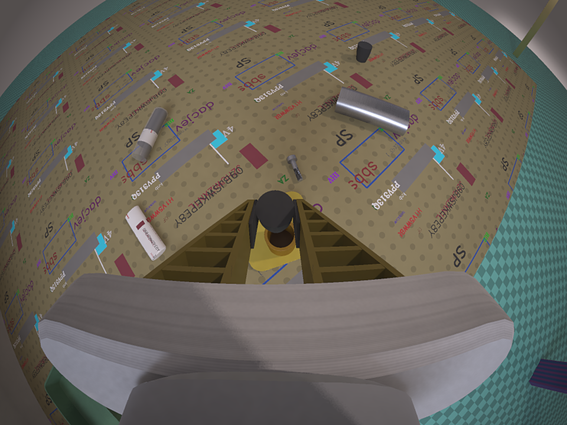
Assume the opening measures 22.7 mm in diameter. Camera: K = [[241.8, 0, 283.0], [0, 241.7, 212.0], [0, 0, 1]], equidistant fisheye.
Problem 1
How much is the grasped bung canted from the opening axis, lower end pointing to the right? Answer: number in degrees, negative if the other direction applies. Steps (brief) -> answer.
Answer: Lower end at (276, 221)
30 mm back along its center line: (275, 209)
If it were straight, that would be at (273, 208)
The difference has a component of 1.2 px to the right
At about 1.69 px/mm, that's 1.2 / 1.69 = 0.7 mm
Its tail end leans asin(0.7 / 30) = 1° that way, so its lower end points to the left
Final answer: -1

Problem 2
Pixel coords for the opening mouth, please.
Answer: (280, 234)

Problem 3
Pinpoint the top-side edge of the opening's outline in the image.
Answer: (280, 221)

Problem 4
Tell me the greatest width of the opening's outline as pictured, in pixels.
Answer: 27

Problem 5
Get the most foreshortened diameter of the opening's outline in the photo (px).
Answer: 26

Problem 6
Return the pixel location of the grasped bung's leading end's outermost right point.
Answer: (287, 221)

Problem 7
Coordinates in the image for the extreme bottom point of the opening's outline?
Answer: (280, 247)

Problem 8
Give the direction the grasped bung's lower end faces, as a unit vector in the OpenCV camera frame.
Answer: [-0.01, 0.28, 0.96]

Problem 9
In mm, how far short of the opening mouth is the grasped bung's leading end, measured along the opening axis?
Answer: Can't tell exactly from nearly end-on: about 17 to 38 mm. A look from the side would settle it.

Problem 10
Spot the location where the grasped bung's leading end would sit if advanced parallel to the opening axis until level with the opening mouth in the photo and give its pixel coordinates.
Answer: (277, 231)
